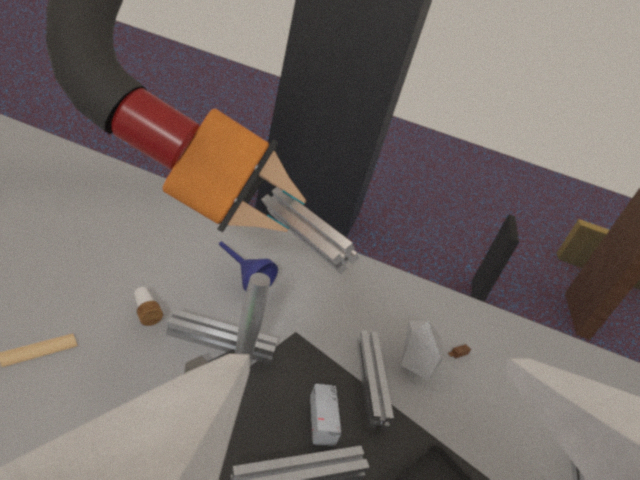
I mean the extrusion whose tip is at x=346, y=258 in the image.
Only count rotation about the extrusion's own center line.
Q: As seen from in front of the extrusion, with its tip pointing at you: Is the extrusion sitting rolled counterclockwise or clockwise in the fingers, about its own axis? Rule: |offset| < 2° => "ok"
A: clockwise
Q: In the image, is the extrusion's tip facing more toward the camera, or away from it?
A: toward
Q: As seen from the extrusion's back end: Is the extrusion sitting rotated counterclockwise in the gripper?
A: yes
